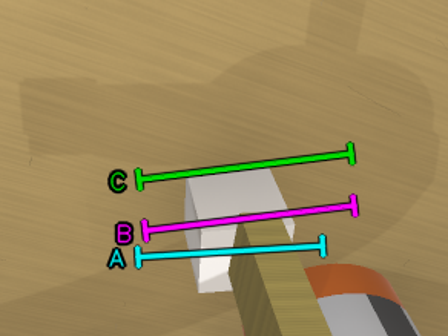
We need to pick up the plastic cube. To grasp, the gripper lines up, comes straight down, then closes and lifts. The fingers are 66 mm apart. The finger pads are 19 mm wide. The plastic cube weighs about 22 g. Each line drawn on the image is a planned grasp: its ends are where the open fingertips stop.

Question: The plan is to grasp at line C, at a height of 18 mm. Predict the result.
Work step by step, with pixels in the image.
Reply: Open fingertips: [139, 179] and [351, 153]
Way in: clear.
Between the pads: nothing. They close 5 mm to the side of it.
Answer: The fingers miss it, and close on air.
